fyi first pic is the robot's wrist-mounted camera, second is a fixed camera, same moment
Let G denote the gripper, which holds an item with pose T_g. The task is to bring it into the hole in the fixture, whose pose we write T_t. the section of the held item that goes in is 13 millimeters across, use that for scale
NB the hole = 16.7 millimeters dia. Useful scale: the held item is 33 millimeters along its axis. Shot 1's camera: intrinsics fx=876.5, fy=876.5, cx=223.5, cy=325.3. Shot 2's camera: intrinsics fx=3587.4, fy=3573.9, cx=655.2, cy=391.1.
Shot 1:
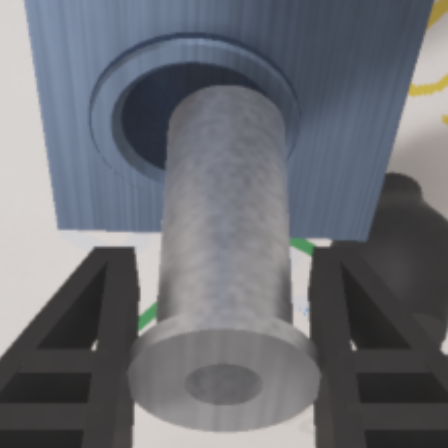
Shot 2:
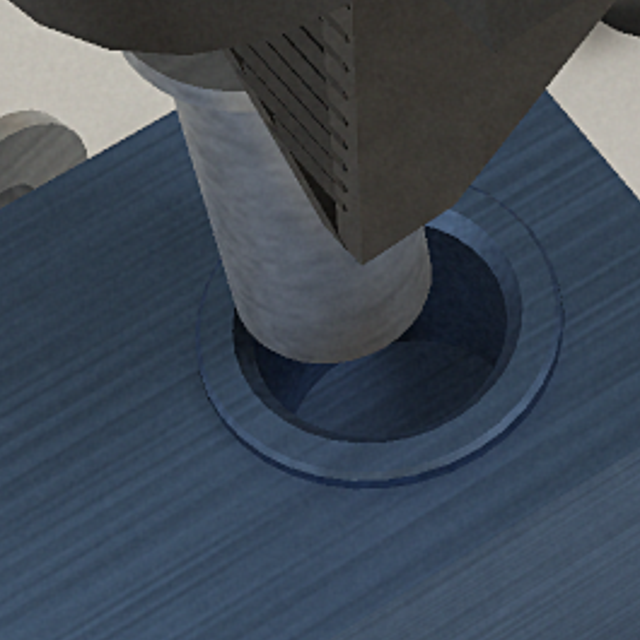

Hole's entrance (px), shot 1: (194, 130)
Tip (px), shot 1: (226, 131)
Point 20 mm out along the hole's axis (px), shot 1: (190, 266)
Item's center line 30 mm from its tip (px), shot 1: (224, 354)
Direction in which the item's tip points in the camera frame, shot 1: [0.01, -0.81, 0.58]
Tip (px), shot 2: (332, 278)
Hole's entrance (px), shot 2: (377, 317)
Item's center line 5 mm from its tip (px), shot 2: (321, 236)
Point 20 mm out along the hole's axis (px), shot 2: (334, 141)
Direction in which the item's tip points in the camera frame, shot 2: [0.06, 0.51, 0.86]
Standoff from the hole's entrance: 1.2 mm
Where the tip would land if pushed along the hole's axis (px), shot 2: (334, 288)
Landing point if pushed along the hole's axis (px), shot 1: (226, 124)
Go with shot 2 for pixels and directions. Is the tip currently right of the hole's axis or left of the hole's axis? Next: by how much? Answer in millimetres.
Left, 2.2 mm
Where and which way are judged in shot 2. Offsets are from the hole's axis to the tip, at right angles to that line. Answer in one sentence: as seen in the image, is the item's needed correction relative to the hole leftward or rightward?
Its needed correction is rightward.
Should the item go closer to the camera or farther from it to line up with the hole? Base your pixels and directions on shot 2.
Closer
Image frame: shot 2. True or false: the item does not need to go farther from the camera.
True
